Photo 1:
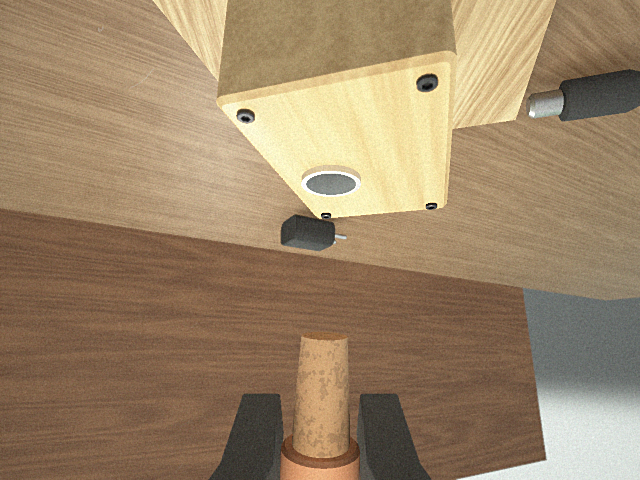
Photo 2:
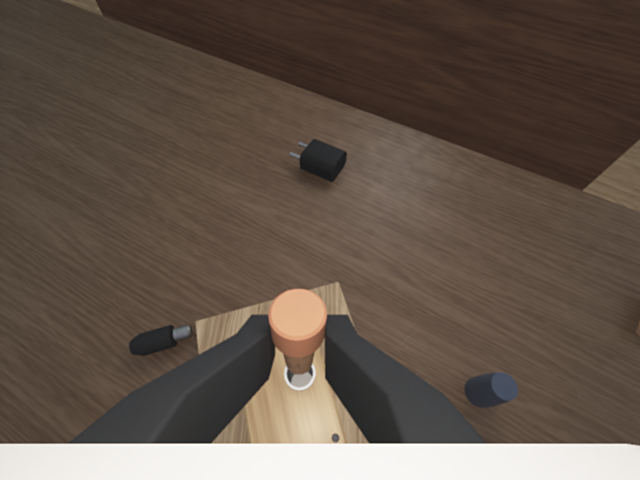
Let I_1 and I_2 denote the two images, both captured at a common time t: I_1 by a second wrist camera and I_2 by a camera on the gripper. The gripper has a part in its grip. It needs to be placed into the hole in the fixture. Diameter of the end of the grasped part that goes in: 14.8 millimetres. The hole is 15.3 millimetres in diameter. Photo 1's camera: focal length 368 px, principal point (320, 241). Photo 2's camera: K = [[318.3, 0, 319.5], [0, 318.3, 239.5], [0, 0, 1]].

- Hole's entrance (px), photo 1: (331, 184)
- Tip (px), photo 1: (324, 335)
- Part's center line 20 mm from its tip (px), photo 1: (321, 413)
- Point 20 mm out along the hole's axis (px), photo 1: (330, 248)
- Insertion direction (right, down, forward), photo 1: [0.02, -0.96, 0.28]
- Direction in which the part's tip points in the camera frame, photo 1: [0.04, -1.00, 0.07]
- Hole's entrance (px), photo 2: (299, 373)
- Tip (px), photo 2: (299, 361)
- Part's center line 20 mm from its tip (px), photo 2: (298, 341)
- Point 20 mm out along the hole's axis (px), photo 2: (298, 367)
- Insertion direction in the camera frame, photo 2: [-0.02, 0.51, 0.86]
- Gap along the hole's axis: 45 mm
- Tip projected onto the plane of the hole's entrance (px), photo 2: (302, 375)
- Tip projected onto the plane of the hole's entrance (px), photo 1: (326, 182)

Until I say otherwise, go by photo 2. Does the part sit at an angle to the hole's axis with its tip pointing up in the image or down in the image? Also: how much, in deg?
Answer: 12° down

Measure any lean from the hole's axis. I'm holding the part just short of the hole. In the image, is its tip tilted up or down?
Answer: Down

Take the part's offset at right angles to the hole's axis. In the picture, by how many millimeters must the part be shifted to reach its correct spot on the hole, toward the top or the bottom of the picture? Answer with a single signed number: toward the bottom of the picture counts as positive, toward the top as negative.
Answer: -1 mm

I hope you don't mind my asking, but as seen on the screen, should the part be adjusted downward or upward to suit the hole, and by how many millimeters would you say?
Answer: Upward, 1 mm

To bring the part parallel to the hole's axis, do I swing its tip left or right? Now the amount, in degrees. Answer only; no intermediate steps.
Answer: 1° right

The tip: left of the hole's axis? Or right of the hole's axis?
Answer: Right
